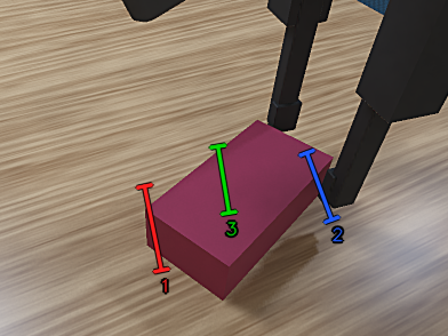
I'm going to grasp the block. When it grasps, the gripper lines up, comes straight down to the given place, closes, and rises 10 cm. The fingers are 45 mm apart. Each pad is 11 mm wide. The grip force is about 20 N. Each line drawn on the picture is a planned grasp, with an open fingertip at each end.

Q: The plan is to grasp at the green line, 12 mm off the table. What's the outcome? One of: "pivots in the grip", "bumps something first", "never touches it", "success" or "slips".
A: bumps something first
